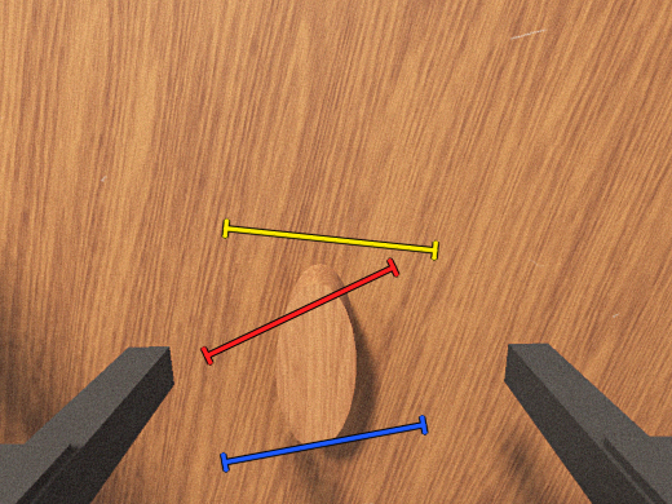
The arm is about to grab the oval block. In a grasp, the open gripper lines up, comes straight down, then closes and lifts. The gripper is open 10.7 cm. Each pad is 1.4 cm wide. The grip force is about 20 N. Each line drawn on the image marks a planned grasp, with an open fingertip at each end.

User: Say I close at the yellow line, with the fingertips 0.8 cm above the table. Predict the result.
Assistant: The fingers miss it, and close on air.
